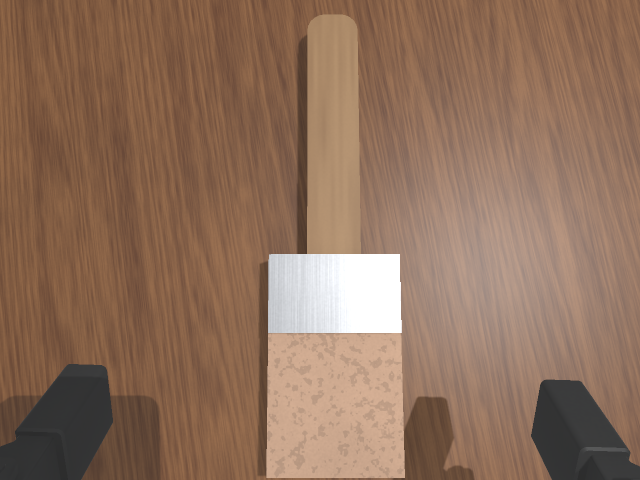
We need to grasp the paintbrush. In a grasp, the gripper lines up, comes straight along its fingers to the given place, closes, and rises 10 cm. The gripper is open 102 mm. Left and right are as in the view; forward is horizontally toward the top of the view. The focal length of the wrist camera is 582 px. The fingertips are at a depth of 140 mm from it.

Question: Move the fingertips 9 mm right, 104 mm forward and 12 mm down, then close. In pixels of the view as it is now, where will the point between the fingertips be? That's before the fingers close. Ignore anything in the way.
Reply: (353, 27)

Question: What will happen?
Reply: The fingers miss it, and close on air.

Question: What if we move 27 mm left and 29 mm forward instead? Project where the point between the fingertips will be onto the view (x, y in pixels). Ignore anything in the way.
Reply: (212, 283)

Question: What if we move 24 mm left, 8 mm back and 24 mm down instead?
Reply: (235, 421)
